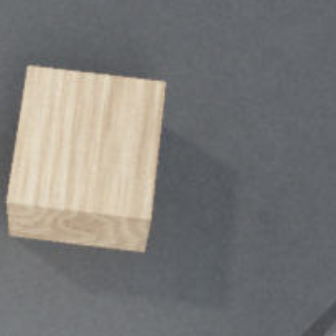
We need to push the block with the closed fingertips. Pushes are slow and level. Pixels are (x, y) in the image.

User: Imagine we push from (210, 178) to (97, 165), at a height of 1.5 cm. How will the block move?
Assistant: It slides along with almost no turn.
